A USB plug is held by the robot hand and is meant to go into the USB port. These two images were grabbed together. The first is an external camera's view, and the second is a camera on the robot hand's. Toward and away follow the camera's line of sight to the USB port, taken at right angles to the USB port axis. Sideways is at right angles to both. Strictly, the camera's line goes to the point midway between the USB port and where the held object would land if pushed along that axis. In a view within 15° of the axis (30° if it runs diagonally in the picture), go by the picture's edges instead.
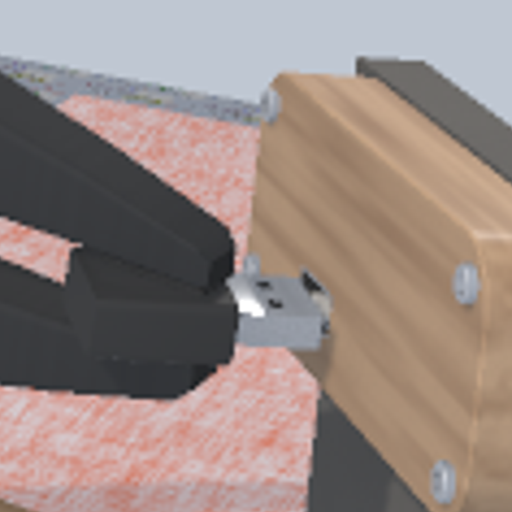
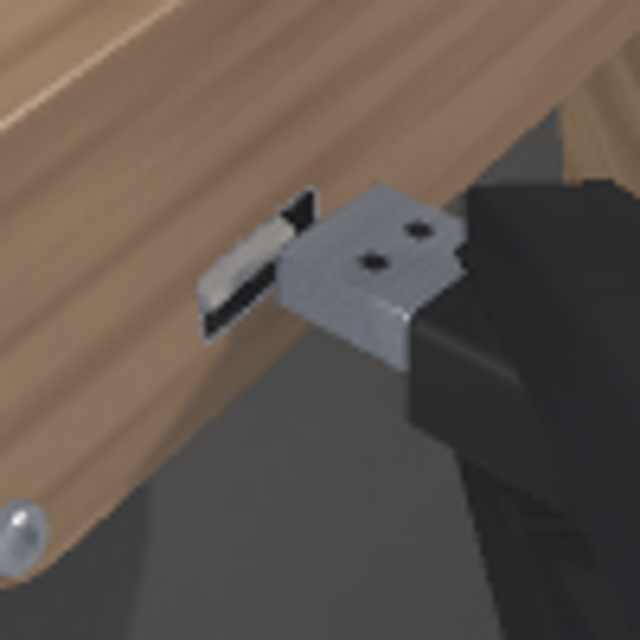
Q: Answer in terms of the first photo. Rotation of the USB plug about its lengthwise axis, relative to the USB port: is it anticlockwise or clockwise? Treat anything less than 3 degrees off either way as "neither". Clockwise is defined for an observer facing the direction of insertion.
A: Clockwise
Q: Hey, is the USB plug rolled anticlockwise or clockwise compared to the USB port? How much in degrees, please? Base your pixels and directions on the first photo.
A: Clockwise, 8.4 degrees
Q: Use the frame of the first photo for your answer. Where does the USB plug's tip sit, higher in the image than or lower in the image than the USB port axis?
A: Lower
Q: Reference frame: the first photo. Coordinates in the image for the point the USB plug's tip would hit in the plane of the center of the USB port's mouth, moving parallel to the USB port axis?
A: [325, 313]
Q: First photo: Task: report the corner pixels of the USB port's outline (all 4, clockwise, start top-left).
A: [302, 267], [331, 297], [326, 337], [298, 306]
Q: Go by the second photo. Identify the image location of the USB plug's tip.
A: [327, 240]
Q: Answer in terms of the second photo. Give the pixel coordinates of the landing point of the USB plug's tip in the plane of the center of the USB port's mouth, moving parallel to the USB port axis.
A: [302, 227]
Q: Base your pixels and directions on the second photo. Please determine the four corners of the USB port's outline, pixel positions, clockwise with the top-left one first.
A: [199, 282], [311, 186], [317, 245], [206, 342]
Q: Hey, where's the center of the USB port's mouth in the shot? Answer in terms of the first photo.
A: [314, 301]
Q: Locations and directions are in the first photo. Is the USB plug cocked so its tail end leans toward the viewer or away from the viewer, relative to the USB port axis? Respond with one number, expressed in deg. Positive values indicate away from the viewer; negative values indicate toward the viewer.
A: 0.0
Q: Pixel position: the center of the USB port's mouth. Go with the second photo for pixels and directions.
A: [260, 263]
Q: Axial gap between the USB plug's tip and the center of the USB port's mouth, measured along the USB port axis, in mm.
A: 2 mm
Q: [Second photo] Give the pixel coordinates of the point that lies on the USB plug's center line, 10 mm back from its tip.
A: [450, 302]
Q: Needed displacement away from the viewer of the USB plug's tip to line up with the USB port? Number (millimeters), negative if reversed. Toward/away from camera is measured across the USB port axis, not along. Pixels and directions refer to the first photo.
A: +5
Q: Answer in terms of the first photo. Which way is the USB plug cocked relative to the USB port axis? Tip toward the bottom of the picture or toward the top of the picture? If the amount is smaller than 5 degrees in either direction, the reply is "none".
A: none
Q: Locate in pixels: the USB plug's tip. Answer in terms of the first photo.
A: [309, 313]
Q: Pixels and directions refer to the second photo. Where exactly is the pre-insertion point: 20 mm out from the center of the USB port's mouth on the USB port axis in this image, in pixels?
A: [515, 398]
